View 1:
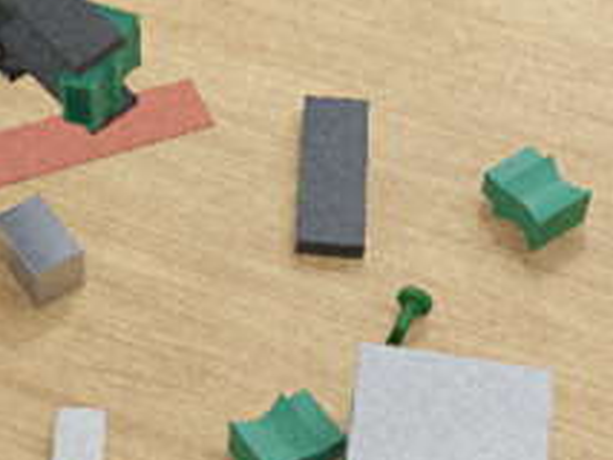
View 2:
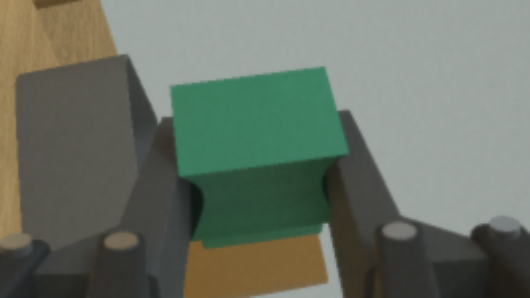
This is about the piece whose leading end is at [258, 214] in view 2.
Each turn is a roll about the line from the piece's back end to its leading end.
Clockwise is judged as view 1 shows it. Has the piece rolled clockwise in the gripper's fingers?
Yes
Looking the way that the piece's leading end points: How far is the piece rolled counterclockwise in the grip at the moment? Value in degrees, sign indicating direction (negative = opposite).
7
